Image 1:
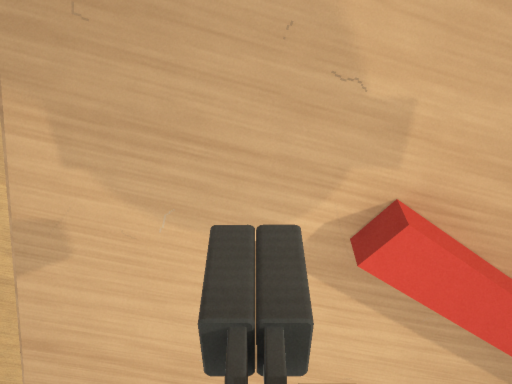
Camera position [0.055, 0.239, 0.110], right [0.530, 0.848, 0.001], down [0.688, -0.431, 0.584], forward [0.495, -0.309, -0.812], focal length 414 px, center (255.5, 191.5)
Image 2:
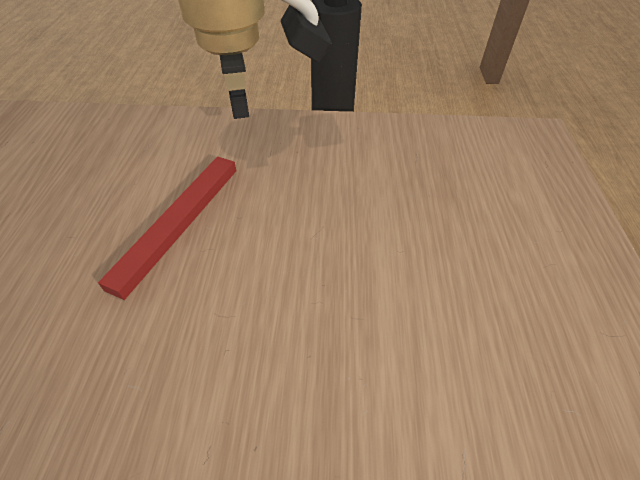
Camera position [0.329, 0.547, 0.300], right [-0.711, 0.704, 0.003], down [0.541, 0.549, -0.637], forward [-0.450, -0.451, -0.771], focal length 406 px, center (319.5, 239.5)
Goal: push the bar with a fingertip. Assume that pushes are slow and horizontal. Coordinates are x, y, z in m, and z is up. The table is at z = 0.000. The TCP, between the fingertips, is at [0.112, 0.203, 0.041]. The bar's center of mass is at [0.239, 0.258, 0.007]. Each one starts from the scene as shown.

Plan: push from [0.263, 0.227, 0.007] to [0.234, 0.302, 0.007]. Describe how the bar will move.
It slides, and turns counterclockwise by about 35° (seen from above).

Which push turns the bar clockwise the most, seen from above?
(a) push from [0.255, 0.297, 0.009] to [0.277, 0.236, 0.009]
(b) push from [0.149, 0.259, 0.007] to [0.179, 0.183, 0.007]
(a)

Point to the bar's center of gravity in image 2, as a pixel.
[176, 219]

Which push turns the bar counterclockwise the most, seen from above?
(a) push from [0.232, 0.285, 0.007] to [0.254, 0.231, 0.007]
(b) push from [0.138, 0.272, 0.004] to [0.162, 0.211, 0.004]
(b)

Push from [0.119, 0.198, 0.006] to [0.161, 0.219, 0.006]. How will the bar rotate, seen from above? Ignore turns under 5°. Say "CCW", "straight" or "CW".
straight

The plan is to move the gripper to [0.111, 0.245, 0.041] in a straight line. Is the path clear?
Yes.

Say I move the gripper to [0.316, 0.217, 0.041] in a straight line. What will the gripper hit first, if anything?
Nothing

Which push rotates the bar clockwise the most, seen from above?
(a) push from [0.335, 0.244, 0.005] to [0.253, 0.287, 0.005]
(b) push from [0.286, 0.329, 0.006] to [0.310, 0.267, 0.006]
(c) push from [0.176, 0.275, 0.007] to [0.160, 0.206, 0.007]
(b)

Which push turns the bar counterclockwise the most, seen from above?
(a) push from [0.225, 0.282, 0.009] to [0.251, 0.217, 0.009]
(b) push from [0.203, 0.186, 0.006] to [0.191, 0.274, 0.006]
(a)
